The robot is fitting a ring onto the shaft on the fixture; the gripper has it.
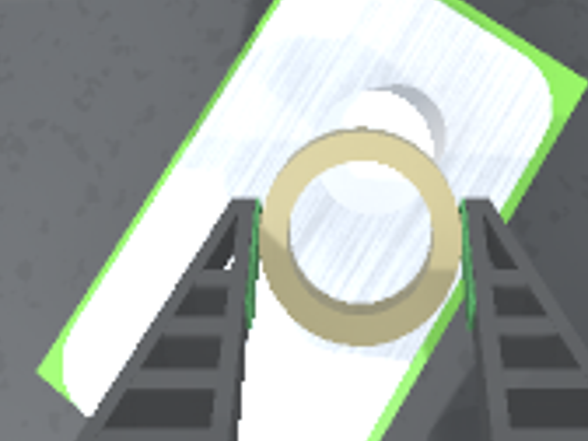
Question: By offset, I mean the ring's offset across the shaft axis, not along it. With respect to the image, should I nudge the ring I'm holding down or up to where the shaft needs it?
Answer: up
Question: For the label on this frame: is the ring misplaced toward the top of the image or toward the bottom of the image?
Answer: Bottom
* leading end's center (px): (360, 228)
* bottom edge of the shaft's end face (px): (373, 215)
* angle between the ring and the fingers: 40°
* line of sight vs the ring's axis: 14°
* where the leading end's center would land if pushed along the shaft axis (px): (372, 213)
